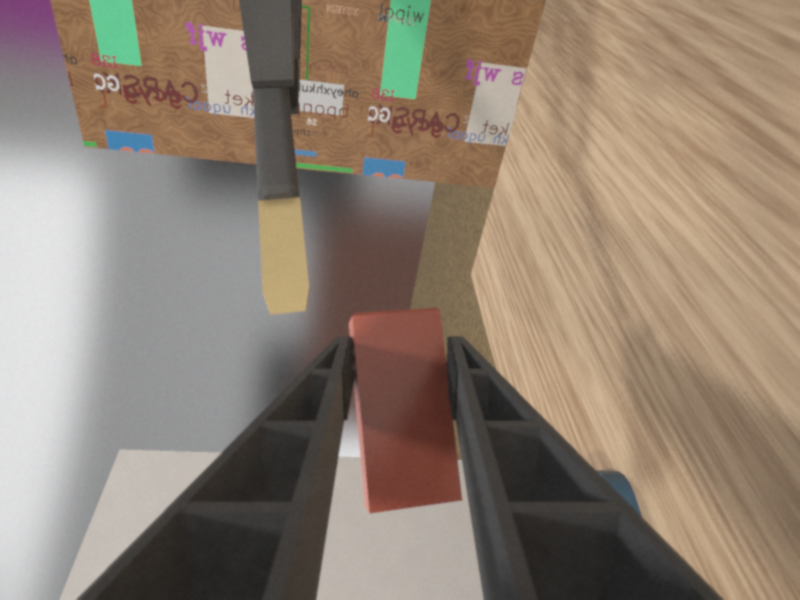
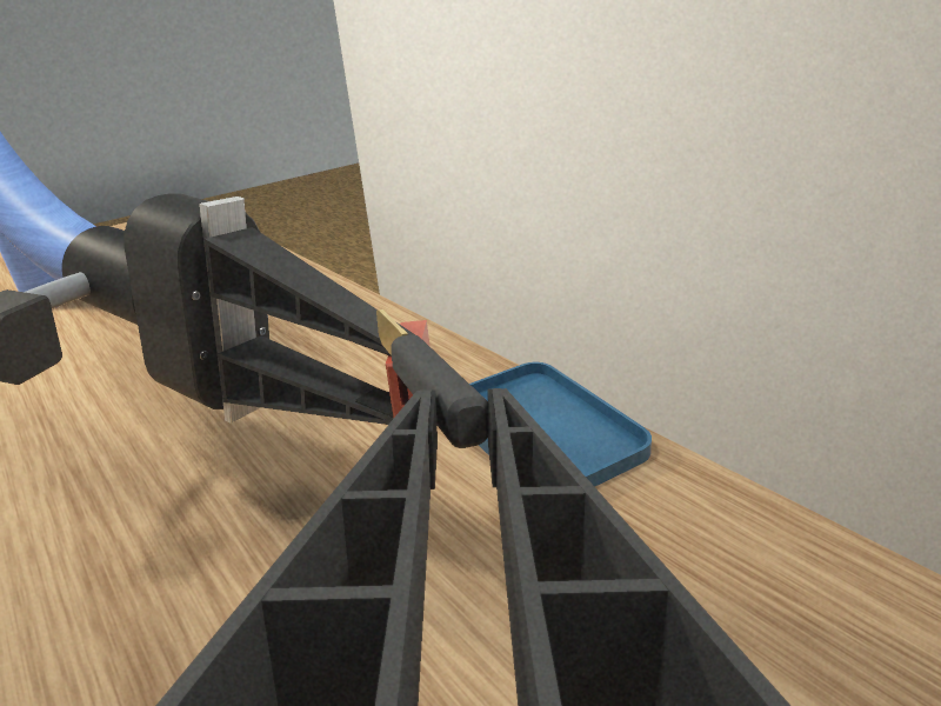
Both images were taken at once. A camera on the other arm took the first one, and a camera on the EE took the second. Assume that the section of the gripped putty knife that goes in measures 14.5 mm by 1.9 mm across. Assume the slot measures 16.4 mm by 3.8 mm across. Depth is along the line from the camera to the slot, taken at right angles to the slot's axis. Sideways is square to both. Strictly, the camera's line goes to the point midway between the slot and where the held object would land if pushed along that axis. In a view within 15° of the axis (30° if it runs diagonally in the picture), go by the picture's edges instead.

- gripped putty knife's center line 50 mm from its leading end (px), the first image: (278, 193)
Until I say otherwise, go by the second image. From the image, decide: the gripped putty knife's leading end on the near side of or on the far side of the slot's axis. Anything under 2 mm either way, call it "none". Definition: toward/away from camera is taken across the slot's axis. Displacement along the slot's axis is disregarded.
near side
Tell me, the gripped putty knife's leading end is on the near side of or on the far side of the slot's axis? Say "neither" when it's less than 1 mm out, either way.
near side
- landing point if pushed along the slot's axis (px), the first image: (288, 317)
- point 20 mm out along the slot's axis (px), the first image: (380, 255)
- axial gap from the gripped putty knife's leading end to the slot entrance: 1.8 mm
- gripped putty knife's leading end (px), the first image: (287, 312)
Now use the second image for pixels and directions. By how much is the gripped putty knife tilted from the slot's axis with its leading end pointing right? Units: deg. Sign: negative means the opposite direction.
-18
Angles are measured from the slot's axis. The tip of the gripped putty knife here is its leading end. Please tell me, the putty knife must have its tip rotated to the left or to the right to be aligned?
To the right.
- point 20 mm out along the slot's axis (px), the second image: (397, 408)
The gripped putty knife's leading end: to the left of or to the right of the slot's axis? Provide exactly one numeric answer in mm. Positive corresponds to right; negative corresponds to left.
-19.4
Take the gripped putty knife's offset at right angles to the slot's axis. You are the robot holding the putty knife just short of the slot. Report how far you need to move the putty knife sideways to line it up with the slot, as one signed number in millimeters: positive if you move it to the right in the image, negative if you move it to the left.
+19.4 mm
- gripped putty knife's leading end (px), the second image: (378, 322)
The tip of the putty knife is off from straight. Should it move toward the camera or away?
toward
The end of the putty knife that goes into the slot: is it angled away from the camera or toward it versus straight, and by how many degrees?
Away from the camera, 11°
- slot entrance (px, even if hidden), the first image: (386, 313)
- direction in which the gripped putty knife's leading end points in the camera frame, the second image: [-0.34, -0.28, 0.90]
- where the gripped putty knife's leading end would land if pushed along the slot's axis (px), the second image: (379, 321)
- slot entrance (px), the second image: (403, 388)
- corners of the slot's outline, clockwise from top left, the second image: (396, 371), (404, 371), (409, 405), (401, 405)
